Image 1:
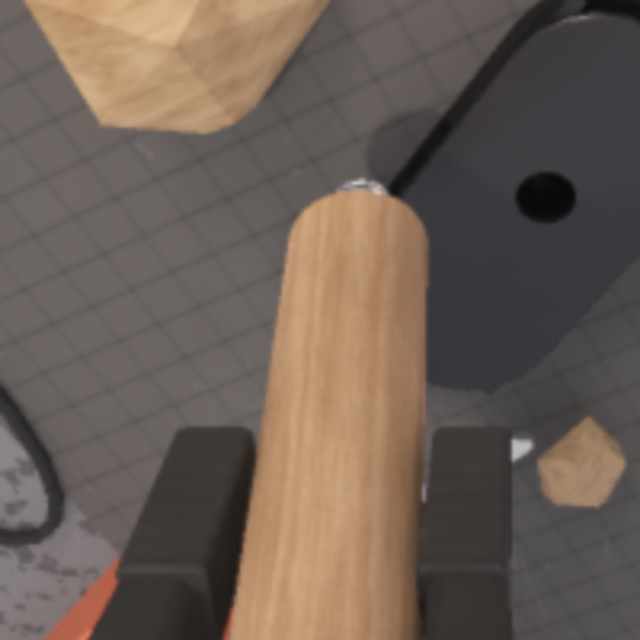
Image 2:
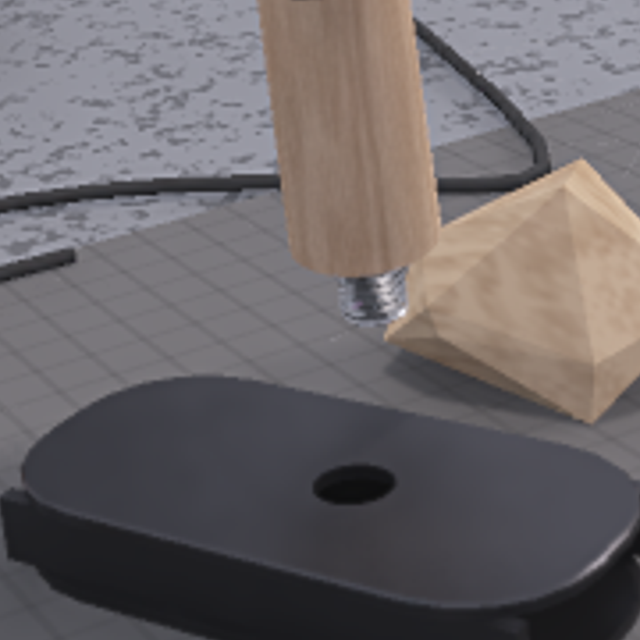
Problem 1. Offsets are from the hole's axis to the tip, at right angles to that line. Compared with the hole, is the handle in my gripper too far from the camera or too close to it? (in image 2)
It's too far from the camera.
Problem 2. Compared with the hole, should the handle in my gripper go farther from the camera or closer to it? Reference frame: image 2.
It should go closer to the camera.
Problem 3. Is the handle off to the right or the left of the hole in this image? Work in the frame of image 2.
The right
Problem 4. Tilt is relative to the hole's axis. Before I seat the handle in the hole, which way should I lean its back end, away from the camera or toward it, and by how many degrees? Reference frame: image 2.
Away from the camera, by 7 degrees.
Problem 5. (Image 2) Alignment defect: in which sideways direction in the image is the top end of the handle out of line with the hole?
Left
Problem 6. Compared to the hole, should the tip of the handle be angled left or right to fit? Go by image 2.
Left.
